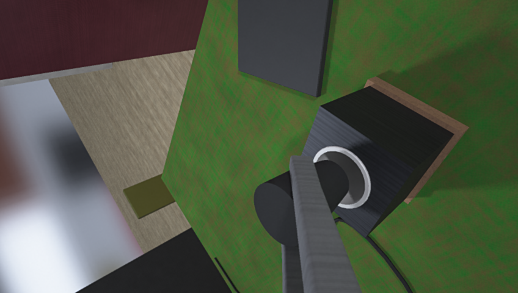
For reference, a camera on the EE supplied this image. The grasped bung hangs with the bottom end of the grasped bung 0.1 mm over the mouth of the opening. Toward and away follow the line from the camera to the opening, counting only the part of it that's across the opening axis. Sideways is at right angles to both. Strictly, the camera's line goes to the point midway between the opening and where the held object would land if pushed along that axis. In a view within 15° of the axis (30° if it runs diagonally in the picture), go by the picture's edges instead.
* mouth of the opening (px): [338, 178]
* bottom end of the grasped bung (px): [330, 179]
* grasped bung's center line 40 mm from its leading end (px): [280, 212]
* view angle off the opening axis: 43°
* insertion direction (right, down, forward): [0.73, -0.32, 0.61]
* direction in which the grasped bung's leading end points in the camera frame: [0.73, -0.32, 0.61]
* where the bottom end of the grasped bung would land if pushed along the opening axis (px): [330, 179]
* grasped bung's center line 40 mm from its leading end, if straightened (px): [280, 212]
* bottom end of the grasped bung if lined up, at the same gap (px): [338, 178]
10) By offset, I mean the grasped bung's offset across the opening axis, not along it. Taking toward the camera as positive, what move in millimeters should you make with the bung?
5.0 mm
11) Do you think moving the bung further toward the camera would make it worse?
No
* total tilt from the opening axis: 0°
